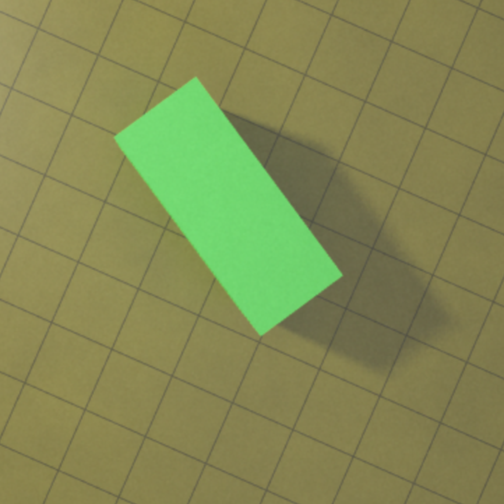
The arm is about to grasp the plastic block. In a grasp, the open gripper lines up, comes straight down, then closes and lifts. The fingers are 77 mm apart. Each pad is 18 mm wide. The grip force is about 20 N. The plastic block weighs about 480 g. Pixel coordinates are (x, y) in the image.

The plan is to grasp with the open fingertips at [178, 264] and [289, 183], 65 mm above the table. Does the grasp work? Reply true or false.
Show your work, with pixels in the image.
Way in: clear.
The fingers overlap it by 3 mm from their tips.
Width at the pads: 57 mm
Once gripped, the pads press on it head-on.
Weight: about 480 g
Center of mass: [218, 203], 10 mm horizontally from the middle of where it's gripped
The pads can hold that.
Answer: true
